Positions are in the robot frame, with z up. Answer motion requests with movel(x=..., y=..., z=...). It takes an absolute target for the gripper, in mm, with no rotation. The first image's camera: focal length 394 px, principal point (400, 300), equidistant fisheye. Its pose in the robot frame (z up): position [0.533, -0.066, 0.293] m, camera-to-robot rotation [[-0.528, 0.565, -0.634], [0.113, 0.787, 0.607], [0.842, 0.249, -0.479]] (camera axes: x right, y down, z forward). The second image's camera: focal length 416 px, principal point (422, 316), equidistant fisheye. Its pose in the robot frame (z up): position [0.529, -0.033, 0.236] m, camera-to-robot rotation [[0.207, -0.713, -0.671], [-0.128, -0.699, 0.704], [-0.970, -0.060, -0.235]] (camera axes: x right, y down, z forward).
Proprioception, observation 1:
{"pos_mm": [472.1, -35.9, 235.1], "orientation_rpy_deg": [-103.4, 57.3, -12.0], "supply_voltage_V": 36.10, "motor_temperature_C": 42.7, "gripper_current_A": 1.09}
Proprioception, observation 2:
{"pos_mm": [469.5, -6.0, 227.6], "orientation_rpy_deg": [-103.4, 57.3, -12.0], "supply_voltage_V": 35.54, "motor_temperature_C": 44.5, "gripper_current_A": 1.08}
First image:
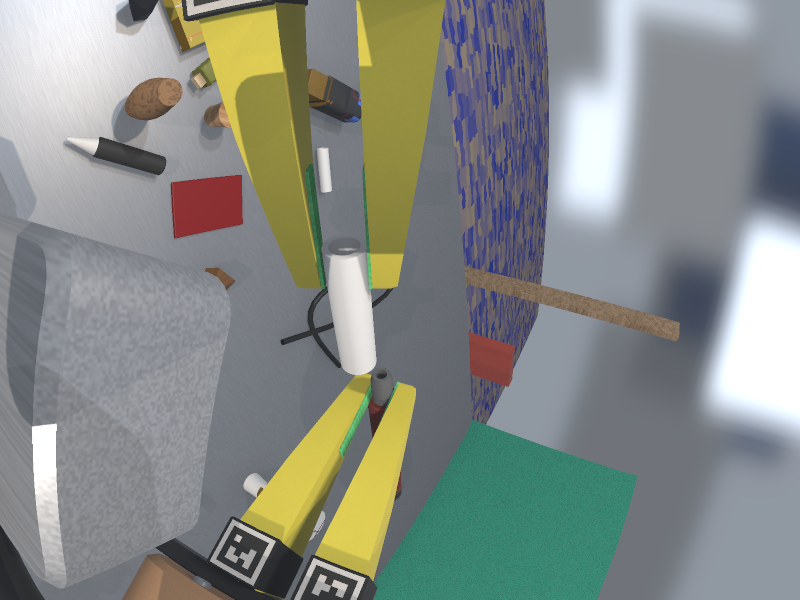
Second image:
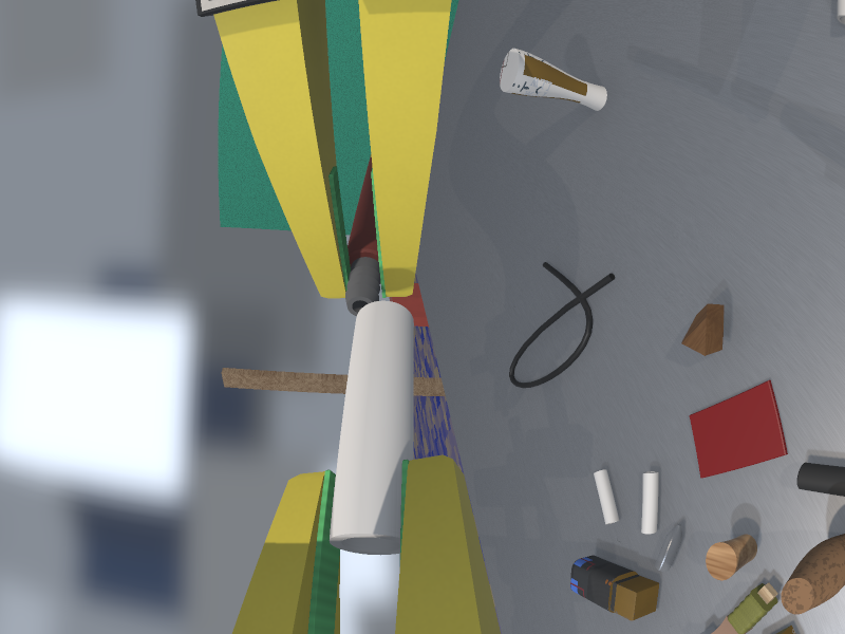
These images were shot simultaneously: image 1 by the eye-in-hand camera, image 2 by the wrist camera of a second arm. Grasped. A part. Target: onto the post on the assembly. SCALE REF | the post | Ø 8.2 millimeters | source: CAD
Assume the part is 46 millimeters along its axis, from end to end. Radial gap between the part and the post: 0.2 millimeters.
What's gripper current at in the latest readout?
1.08 A
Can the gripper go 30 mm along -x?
movel(x=439.5, y=-6.0, z=227.6)
